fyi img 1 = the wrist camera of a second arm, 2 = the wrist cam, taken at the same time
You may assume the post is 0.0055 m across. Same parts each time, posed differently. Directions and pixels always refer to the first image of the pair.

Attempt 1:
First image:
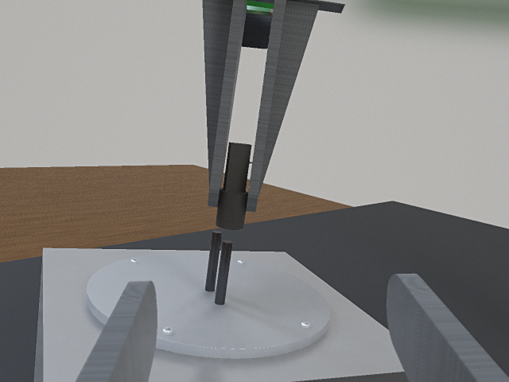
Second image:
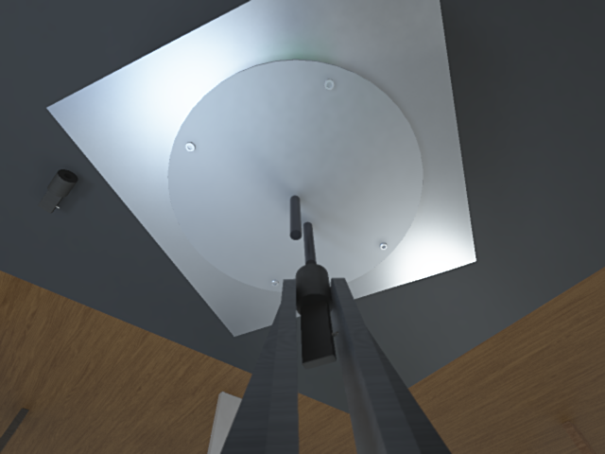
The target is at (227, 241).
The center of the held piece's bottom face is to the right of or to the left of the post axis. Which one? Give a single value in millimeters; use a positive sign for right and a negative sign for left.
0.0
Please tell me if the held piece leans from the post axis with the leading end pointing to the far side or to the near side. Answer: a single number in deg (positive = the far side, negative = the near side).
0.0
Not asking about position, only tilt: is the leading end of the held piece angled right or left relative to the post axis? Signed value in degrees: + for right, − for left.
0.1
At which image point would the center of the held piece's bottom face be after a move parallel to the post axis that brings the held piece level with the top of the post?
(227, 241)
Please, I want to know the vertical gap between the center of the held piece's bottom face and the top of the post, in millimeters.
8.3

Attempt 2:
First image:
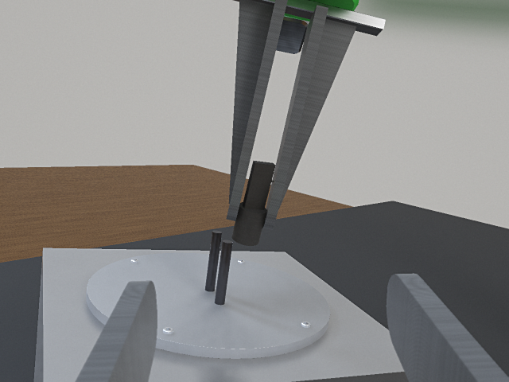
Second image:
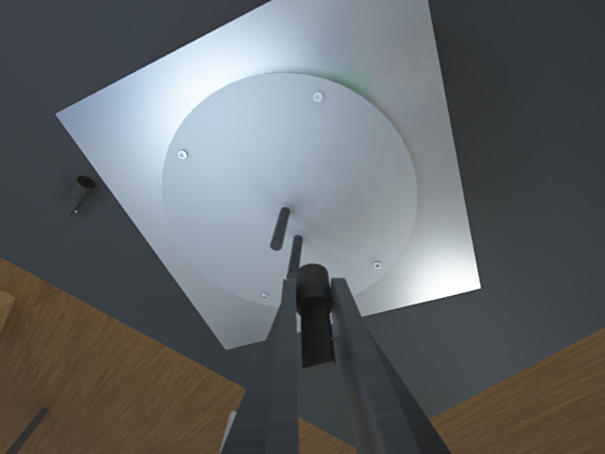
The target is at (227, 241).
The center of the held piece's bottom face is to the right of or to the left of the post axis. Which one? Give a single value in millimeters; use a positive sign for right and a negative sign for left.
9.0
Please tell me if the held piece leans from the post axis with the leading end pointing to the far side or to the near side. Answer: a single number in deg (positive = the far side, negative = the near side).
8.9
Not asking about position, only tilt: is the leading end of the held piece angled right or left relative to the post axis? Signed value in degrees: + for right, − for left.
-5.6
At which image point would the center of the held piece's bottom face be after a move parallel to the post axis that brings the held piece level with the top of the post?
(244, 242)
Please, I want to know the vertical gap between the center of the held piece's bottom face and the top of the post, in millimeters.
1.4
